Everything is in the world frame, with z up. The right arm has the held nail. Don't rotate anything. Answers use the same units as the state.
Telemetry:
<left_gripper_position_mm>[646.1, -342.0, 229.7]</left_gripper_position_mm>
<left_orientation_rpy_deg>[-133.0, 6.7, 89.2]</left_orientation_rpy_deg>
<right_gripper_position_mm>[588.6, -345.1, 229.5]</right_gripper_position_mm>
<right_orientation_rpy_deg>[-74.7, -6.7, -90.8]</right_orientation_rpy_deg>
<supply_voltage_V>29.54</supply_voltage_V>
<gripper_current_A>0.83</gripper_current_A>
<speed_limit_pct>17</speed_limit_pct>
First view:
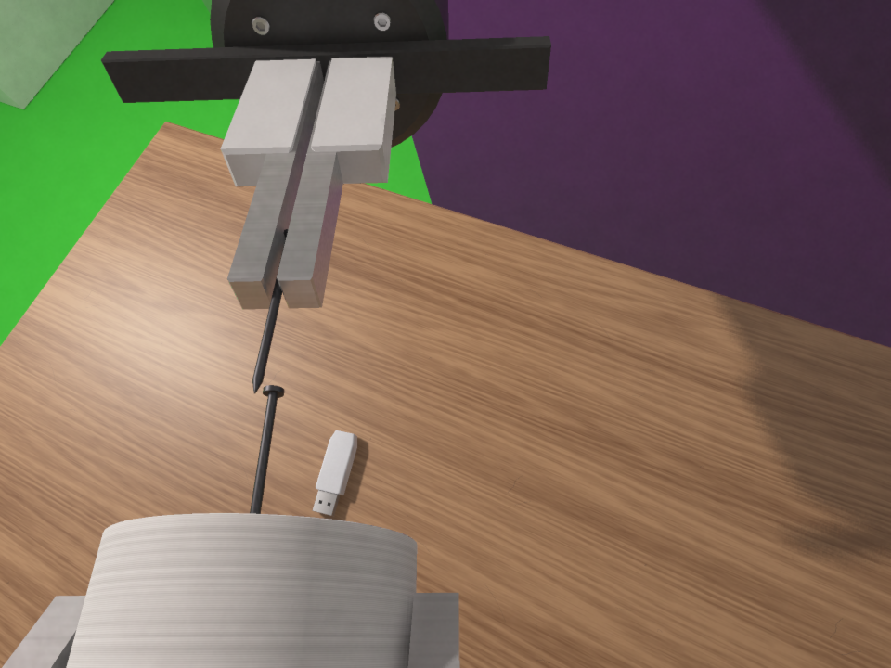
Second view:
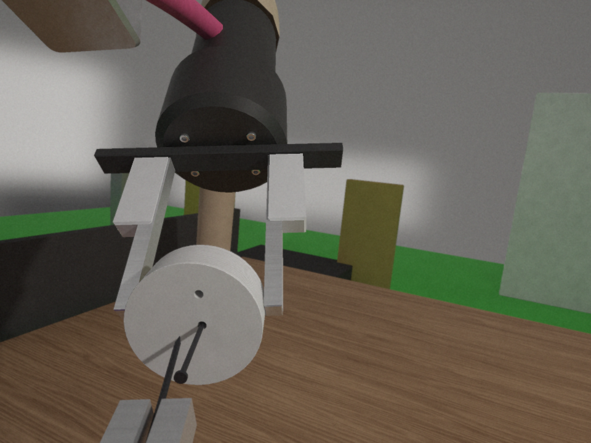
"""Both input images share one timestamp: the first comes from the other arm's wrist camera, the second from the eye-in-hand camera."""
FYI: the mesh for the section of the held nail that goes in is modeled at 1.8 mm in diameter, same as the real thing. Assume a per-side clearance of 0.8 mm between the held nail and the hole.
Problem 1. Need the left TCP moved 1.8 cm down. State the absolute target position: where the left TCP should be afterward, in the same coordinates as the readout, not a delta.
[646.1, -342.0, 211.7]
